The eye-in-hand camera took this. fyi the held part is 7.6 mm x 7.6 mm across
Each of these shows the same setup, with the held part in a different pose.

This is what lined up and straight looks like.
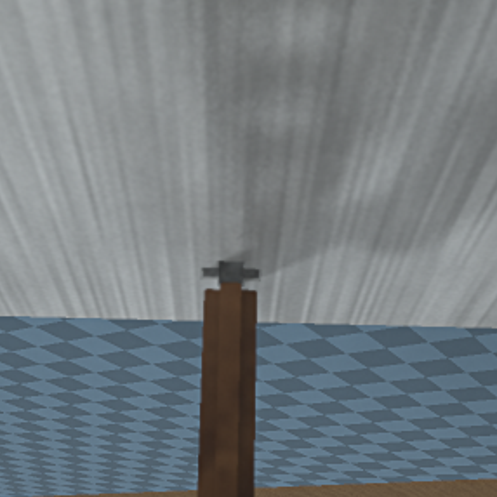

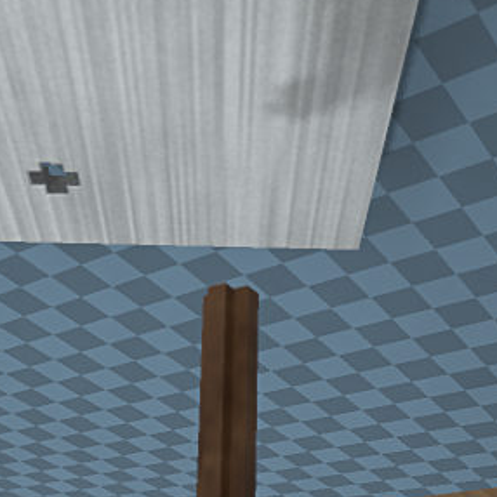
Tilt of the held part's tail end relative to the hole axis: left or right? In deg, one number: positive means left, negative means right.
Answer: -1
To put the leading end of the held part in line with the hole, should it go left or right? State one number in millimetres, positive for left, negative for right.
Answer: 28.6
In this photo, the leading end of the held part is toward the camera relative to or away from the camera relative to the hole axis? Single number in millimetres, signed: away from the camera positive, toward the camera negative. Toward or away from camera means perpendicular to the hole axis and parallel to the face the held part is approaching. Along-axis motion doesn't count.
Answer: -14.5
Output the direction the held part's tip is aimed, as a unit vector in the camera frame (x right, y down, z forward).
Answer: [0.02, -0.95, 0.30]

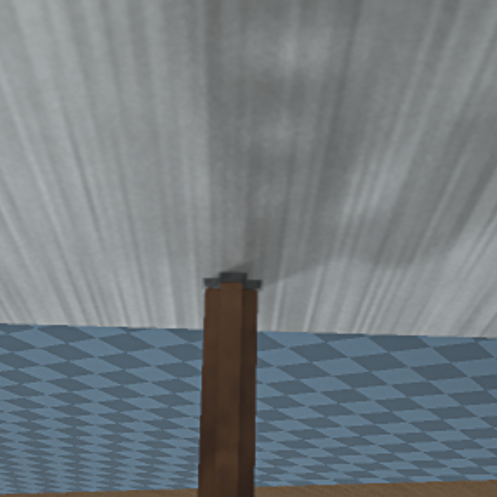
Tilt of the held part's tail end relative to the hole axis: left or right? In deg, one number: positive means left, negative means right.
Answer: 0
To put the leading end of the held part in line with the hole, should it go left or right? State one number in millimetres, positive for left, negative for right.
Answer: -0.2
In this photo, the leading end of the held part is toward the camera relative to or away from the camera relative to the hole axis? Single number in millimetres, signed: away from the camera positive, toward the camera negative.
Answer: 0.0
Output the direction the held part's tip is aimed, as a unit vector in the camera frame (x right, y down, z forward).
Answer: [0.02, -0.96, 0.29]

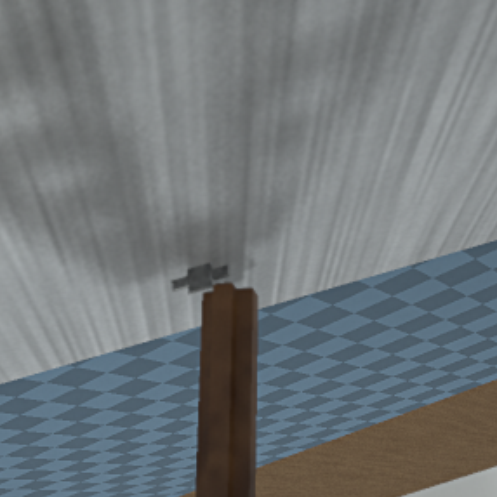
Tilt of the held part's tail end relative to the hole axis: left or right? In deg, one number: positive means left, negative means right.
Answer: 19
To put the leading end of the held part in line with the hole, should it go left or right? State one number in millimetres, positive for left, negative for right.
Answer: 3.4
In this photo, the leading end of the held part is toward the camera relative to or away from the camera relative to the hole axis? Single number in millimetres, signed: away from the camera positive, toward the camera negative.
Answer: 2.6
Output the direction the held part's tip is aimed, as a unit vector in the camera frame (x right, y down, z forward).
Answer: [0.02, -0.95, 0.30]

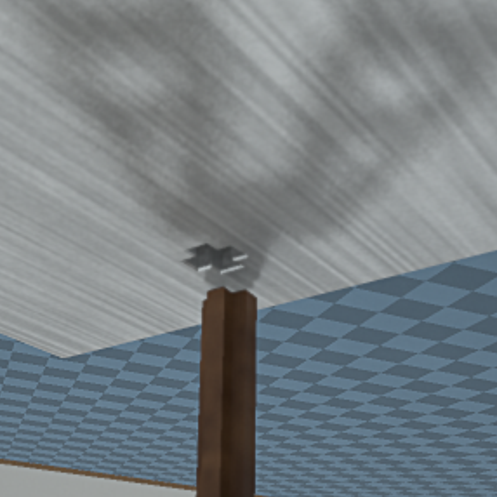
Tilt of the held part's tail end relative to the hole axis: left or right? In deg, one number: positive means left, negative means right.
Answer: 0
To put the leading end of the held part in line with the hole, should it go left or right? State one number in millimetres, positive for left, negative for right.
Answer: 2.4
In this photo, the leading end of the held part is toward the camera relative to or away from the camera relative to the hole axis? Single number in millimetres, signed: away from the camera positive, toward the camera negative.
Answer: 8.0
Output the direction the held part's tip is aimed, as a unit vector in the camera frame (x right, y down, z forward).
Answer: [0.02, -0.94, 0.34]

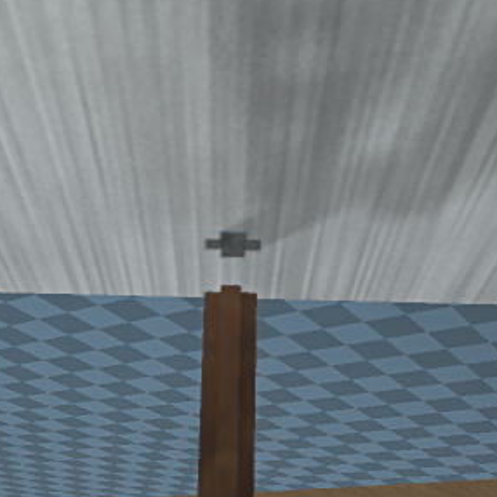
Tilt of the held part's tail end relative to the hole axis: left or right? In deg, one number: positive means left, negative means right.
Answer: 0
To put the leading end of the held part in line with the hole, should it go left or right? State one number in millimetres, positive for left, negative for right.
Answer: -0.2
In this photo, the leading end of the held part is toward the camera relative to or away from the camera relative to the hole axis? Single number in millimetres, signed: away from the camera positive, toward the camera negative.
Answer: -0.2
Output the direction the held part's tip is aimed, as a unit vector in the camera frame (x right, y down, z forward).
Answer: [0.02, -0.95, 0.33]

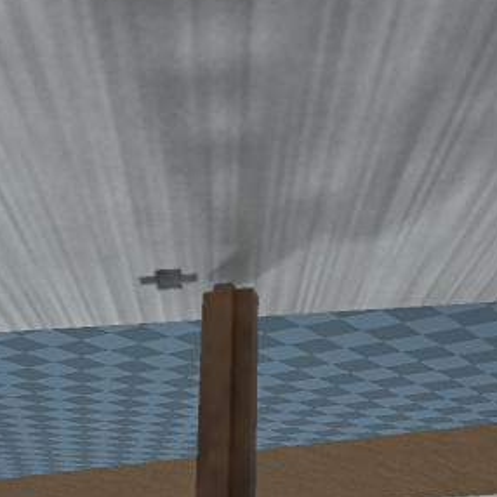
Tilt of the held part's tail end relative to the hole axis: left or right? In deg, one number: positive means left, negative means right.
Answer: 5
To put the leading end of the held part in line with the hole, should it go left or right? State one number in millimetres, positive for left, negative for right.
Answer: 8.8
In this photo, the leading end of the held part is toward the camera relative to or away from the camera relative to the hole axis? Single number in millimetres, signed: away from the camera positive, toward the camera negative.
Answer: 0.3
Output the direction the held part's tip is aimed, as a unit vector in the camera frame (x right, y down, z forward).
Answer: [0.02, -0.95, 0.30]

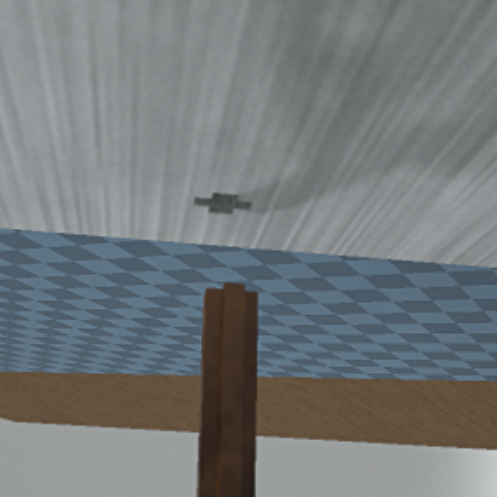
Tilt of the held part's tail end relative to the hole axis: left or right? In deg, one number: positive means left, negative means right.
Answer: -1
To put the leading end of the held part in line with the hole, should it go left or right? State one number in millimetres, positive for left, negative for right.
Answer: 1.7
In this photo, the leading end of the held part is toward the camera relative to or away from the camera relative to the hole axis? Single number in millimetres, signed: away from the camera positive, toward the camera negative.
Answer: 2.4
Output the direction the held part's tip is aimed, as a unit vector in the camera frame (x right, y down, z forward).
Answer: [0.02, -0.95, 0.30]
